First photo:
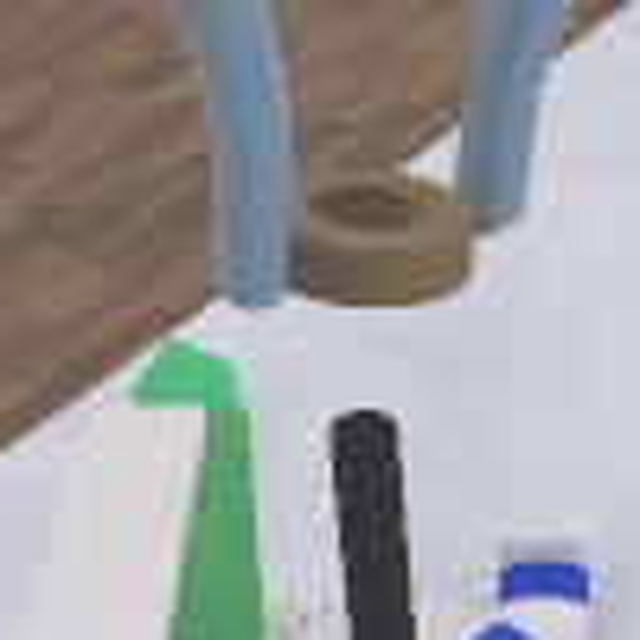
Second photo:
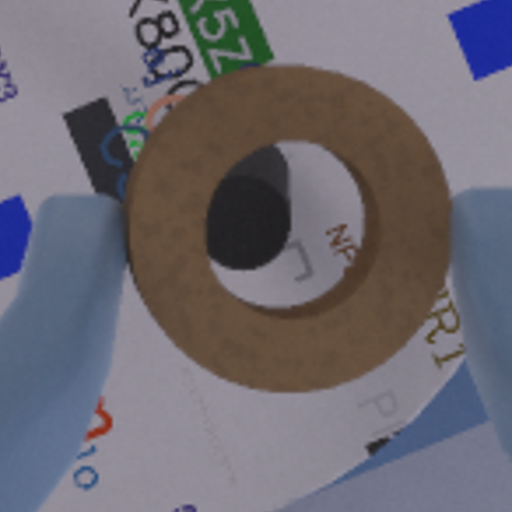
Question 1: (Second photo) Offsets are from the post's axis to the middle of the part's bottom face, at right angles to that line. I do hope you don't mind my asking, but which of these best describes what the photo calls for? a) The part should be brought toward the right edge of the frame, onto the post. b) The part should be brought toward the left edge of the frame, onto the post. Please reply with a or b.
b

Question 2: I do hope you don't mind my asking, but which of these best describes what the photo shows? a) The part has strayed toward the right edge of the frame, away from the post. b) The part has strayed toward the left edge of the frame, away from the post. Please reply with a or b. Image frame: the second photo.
a

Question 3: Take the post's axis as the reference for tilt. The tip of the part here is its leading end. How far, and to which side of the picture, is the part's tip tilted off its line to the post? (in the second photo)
8.5° to the left

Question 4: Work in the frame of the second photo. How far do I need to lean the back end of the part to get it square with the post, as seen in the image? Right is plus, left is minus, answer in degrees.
-8.5°

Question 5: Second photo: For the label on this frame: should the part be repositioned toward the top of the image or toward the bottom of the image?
Bottom

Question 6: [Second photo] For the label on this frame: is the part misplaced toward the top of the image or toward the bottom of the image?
Top

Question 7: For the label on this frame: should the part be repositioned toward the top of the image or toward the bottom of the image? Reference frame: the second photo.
Bottom
